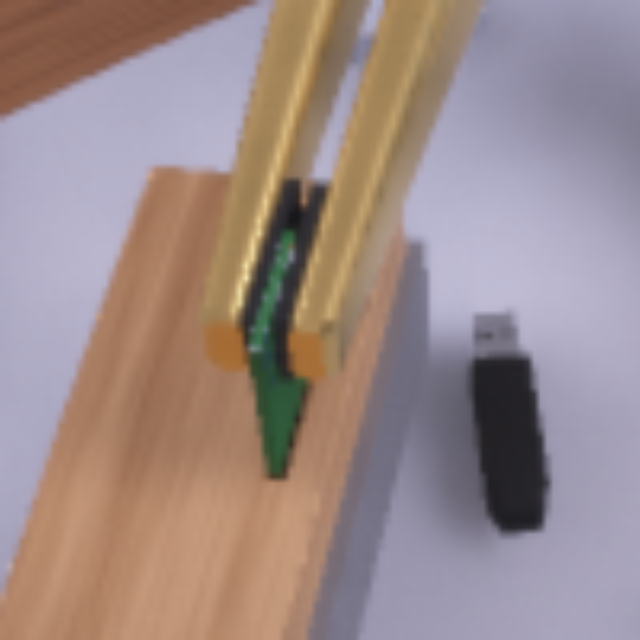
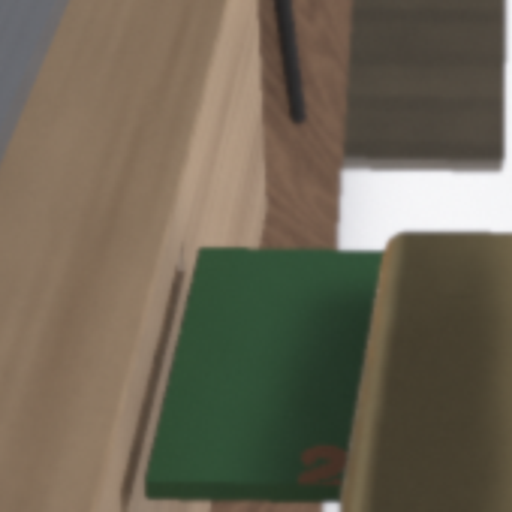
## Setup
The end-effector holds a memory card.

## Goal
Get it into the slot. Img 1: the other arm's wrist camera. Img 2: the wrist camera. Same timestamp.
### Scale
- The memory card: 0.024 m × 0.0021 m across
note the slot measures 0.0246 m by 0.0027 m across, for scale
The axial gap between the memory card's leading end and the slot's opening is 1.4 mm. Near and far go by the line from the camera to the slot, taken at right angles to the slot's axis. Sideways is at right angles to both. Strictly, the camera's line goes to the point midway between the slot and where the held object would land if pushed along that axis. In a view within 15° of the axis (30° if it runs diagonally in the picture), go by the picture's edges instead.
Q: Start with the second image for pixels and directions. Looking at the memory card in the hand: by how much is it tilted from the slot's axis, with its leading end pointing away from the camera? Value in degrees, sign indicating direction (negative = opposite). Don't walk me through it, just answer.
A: 0
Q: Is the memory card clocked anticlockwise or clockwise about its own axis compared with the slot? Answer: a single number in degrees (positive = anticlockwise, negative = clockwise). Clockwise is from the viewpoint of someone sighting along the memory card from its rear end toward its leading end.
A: 0
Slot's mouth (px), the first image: (291, 417)
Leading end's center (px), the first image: (289, 416)
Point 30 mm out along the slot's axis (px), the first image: (276, 298)
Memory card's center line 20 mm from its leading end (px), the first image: (279, 339)
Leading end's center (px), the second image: (173, 363)
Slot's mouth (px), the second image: (155, 372)
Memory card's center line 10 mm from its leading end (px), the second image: (290, 365)
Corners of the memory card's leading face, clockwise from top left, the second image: (198, 246), (199, 264), (144, 500), (143, 481)
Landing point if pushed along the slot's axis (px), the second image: (157, 362)
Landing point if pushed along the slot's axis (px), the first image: (290, 421)
